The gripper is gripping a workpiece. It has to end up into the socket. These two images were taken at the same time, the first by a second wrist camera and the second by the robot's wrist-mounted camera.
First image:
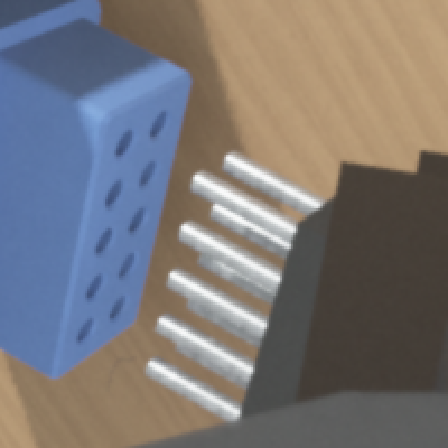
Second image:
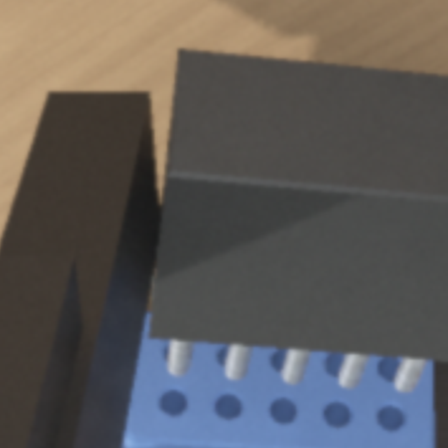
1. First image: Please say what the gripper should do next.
It's lined up and straight, so push it straight in.
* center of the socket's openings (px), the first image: [123, 231]
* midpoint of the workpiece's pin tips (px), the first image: [189, 266]
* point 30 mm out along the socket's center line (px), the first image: [411, 389]
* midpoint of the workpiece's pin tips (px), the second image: [293, 348]
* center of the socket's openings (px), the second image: [284, 383]
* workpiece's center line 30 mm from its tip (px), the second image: [344, 168]
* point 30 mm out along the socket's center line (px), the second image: [330, 219]
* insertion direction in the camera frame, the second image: [-0.16, 0.57, 0.81]
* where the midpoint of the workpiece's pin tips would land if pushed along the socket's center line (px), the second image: [284, 381]
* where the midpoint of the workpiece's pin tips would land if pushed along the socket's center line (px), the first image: [124, 230]
